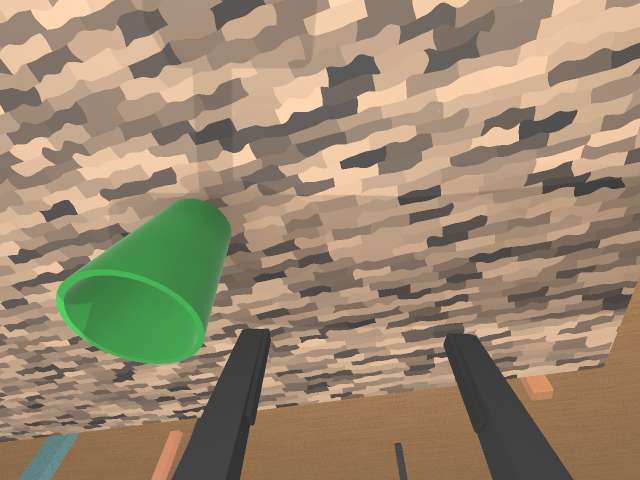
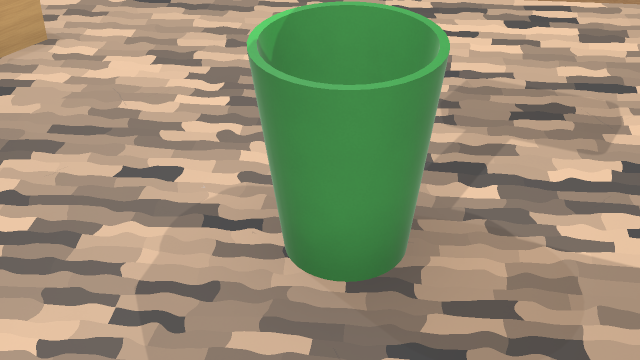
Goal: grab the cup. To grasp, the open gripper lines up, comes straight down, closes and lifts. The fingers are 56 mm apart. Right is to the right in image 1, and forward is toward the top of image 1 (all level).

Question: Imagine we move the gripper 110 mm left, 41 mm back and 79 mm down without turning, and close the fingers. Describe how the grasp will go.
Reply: A finger hits the cup on the way in.

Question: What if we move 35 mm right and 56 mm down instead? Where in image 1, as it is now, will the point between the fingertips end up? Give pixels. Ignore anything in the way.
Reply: [421, 239]

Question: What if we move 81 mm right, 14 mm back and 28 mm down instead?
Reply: [542, 307]

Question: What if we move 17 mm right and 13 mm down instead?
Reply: [401, 305]

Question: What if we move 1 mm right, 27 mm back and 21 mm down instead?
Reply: [351, 335]
